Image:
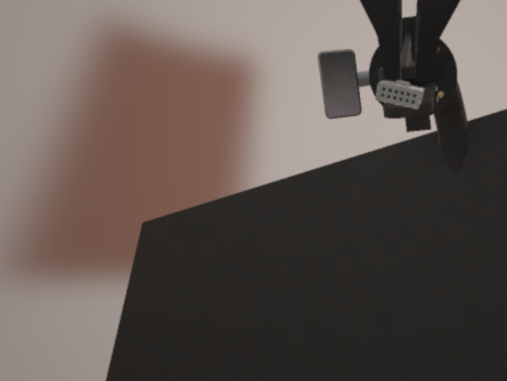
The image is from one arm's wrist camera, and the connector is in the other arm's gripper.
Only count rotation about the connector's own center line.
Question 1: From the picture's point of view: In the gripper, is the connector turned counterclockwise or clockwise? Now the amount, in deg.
Clockwise, 19°
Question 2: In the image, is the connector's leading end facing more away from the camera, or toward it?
Toward
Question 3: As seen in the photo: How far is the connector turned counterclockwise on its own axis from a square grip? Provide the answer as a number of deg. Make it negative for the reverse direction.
-19
